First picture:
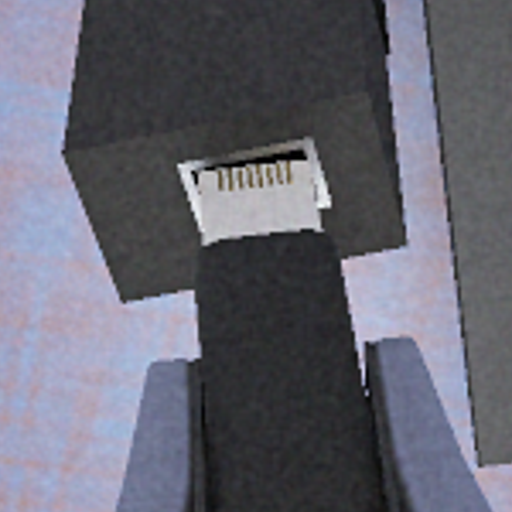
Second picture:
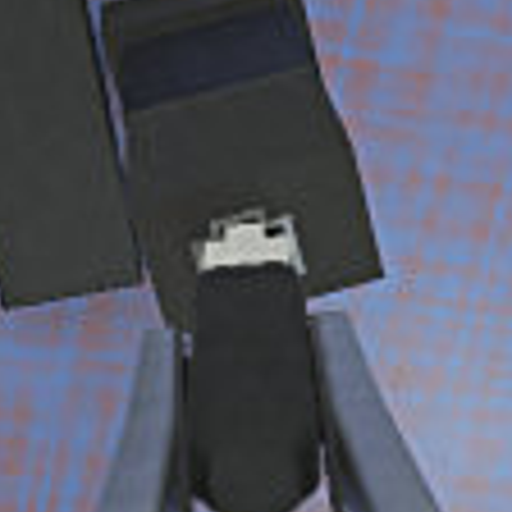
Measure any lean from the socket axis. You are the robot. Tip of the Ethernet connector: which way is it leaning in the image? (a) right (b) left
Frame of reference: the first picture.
b
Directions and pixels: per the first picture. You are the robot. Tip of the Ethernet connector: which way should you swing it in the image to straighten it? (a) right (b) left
a
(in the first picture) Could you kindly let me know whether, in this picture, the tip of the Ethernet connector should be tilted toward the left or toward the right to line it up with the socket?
The tip should be tilted toward the right.
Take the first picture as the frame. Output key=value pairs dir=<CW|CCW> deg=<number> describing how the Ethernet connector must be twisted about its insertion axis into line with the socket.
dir=CCW deg=10
